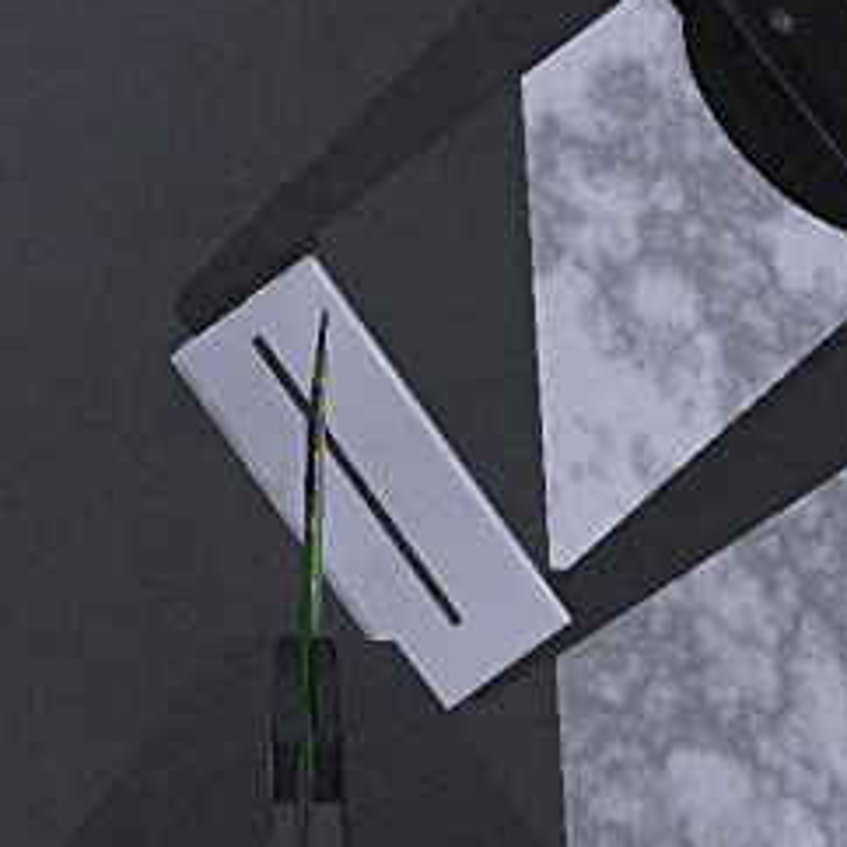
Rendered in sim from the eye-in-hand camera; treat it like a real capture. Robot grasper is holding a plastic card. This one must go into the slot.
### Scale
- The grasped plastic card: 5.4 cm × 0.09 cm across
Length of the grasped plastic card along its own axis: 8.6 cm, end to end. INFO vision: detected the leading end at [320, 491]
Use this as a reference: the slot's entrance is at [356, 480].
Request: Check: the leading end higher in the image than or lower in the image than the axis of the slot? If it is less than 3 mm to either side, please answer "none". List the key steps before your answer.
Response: Leading end at [320, 491], slot at [356, 480]
Gap along the axis ≈ 15.5 mm
Pushed straight in, it lands at [318, 476]
Its miss has a component of 4.0 px toward the top of the picture
Scale that way ≈ 6.4 px/mm
Offset = 4.0 / 6.4 = 0.6 mm
So: none
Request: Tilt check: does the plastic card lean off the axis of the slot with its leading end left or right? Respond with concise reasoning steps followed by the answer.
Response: Leading end at [320, 491]
50 mm back along its center line: [312, 592]
If it were straight, that would be at [329, 559]
The difference has a component of 16.6 px left
At about 8.7 px/mm, that's 16.6 / 8.7 = 1.9 mm
Its rear end leans asin(1.9 / 50) = 2° that way, so its leading end points right
So: Right
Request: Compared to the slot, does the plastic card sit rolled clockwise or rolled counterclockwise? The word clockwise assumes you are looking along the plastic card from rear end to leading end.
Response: Clockwise
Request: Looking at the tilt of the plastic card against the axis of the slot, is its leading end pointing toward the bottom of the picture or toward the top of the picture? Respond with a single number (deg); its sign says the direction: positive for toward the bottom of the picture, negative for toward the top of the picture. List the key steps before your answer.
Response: Leading end at [320, 491]
50 mm back along its center line: [312, 592]
If it were straight, that would be at [329, 559]
The difference has a component of 33.5 px toward the bottom of the picture
At about 8.78 px/mm, that's 33.5 / 8.78 = 3.8 mm
Its rear end leans asin(3.8 / 50) = 4° that way, so its leading end points toward the top of the picture
So: -4
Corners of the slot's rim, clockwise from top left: [251, 342], [261, 335], [462, 618], [452, 625]
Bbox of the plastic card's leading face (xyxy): [312, 318, 328, 663]
